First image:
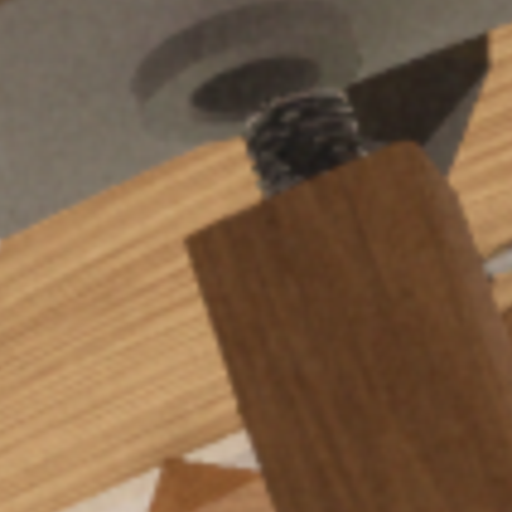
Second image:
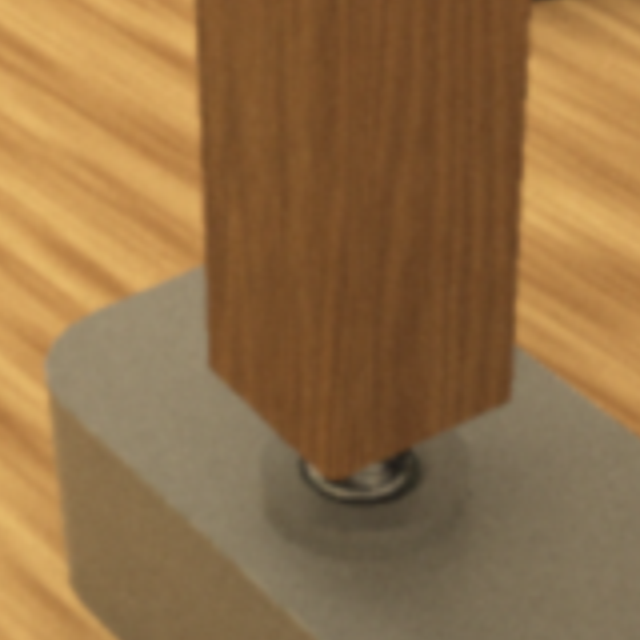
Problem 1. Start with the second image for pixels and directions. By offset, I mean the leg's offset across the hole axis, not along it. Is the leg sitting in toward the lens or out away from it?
in

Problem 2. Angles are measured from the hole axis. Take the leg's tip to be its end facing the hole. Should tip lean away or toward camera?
toward

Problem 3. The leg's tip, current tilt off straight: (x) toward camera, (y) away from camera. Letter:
y
